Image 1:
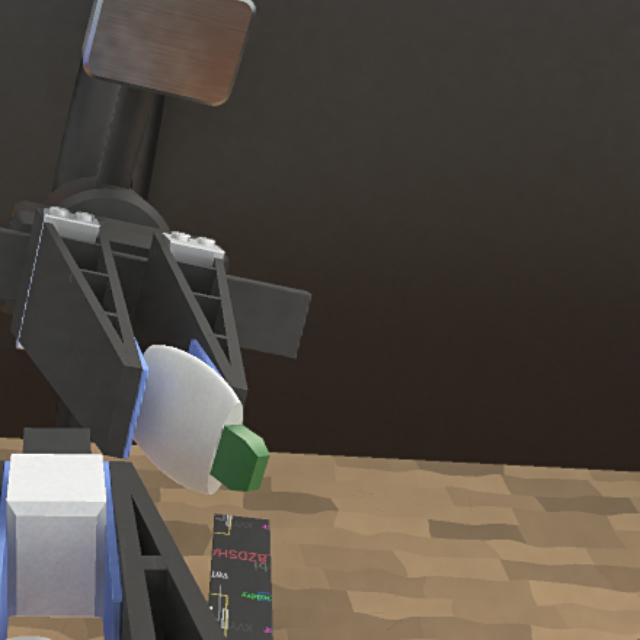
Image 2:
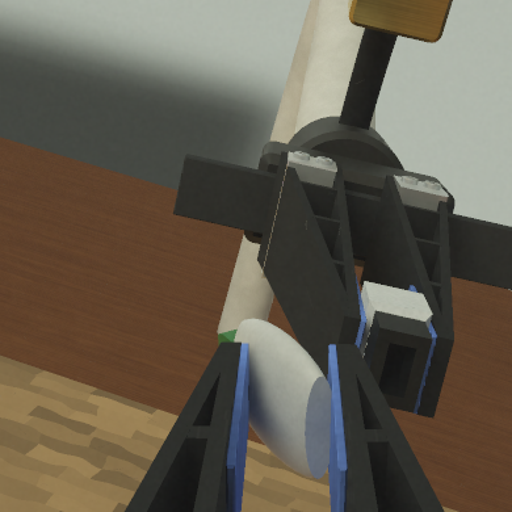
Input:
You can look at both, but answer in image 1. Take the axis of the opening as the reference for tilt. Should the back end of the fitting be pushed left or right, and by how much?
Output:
Right, 31.1°
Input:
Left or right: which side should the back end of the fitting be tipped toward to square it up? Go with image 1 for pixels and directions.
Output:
Right
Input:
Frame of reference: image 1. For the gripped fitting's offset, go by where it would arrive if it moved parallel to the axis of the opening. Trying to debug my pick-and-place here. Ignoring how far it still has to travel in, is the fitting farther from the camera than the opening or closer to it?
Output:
Farther
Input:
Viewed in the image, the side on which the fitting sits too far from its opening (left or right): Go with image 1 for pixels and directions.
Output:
Right
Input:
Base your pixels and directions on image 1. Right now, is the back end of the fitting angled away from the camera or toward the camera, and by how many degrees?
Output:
Toward the camera, 12.8 degrees
